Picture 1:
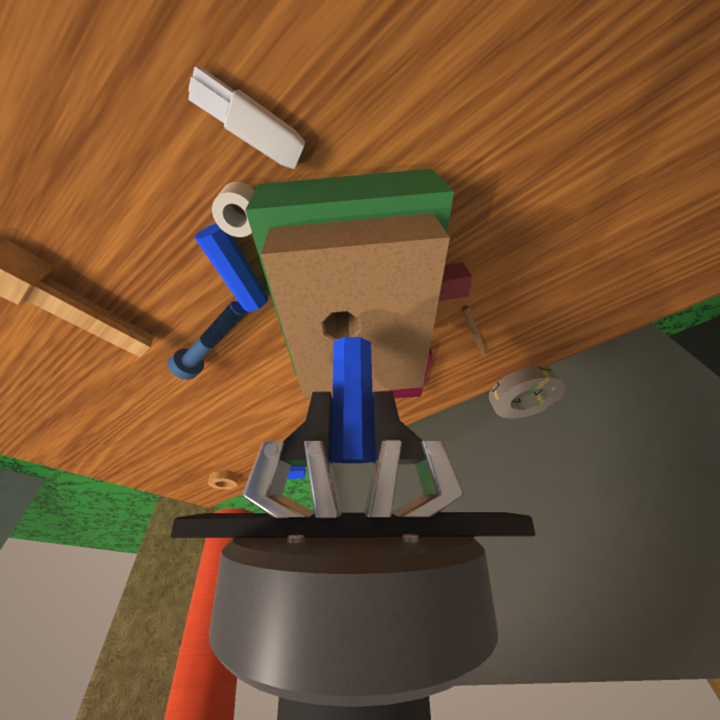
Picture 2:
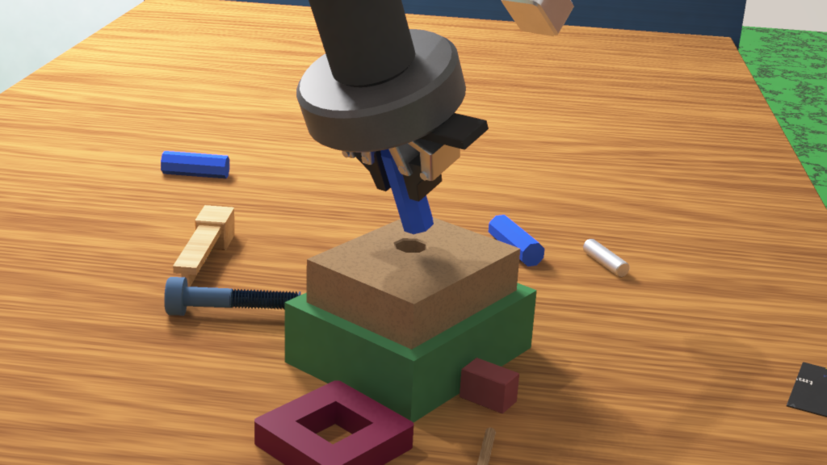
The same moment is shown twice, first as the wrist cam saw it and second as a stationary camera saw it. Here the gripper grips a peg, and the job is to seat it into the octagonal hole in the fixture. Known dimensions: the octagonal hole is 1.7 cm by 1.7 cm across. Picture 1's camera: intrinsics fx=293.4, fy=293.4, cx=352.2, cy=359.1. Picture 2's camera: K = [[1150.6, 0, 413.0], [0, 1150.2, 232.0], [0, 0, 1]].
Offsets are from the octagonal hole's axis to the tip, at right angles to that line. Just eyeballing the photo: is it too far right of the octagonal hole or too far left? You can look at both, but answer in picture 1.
It's too far right.

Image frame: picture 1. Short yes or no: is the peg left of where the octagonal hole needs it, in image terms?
No

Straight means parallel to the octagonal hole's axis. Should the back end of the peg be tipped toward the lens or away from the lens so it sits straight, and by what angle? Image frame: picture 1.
Toward the lens, 20°

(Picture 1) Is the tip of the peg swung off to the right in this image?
Yes.

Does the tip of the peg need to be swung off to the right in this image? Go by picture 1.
No.

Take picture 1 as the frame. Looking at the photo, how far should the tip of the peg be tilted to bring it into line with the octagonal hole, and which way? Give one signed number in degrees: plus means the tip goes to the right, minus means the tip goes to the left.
-5°
